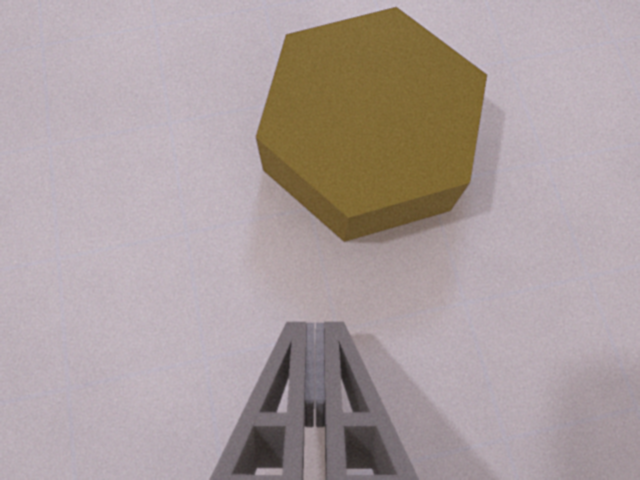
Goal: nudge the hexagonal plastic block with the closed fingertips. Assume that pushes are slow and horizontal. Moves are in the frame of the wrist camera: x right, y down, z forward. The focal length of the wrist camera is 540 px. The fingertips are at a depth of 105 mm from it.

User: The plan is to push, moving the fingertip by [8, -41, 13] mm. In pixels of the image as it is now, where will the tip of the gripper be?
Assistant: [354, 135]

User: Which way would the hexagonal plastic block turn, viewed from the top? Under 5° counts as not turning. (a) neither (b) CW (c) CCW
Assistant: a

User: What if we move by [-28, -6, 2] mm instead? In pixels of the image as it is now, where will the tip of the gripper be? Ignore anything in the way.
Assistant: [174, 301]

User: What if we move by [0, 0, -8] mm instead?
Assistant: [314, 342]

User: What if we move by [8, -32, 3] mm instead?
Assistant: [357, 172]

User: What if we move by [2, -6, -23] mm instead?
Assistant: [324, 321]
